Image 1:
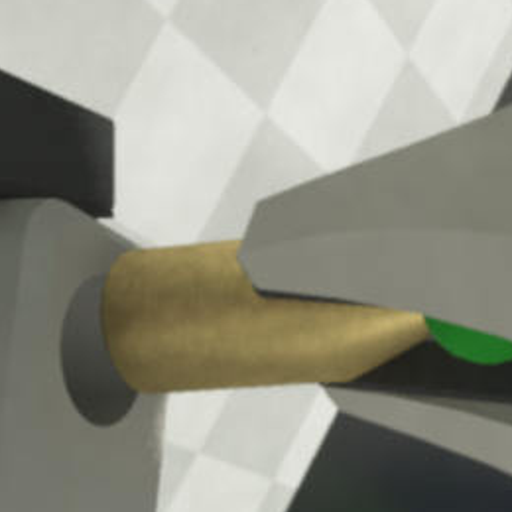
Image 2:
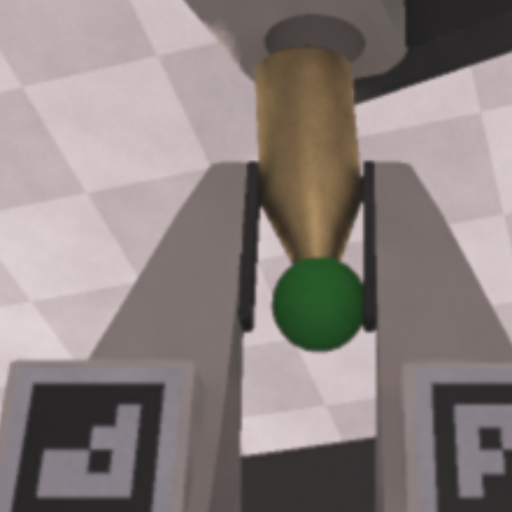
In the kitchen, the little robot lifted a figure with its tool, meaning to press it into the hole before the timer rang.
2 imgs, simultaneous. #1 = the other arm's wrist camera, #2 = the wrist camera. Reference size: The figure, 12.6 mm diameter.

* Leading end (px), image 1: (141, 322)
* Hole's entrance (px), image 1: (105, 351)
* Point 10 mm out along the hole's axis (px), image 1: (215, 352)
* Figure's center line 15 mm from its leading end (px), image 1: (300, 309)
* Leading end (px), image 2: (302, 69)
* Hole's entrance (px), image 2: (314, 43)
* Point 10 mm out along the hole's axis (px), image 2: (313, 112)
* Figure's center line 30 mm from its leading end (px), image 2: (318, 291)
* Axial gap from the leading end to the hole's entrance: 1 mm
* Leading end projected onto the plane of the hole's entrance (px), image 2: (302, 60)
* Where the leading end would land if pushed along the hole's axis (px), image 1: (127, 322)

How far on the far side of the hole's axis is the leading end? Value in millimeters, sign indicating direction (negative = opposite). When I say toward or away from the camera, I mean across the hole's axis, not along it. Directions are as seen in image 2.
+4

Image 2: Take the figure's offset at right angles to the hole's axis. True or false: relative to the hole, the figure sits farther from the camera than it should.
True

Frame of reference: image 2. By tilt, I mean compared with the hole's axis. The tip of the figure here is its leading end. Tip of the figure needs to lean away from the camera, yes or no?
Yes

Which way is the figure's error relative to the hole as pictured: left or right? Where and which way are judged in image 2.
Left

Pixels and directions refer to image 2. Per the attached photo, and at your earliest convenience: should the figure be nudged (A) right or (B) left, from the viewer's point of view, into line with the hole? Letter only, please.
A

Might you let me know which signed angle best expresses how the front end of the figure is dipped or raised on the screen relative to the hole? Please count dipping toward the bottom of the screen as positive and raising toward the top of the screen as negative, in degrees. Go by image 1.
+4.5°

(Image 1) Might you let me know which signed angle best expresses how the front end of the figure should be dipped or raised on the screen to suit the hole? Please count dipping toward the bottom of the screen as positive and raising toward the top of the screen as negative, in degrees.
-4.5°

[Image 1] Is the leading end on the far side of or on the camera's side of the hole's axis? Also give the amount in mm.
Far side, 3 mm
